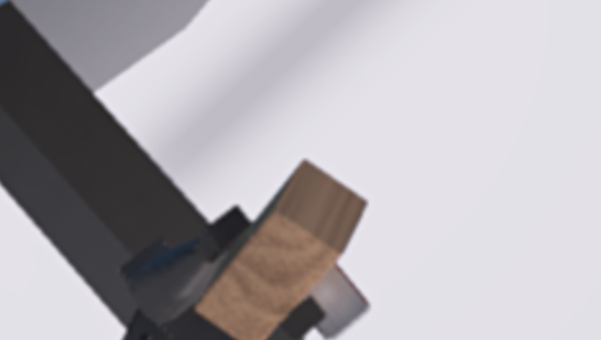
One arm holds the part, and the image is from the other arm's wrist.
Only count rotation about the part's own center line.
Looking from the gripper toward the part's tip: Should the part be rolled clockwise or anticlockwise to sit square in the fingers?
Anticlockwise
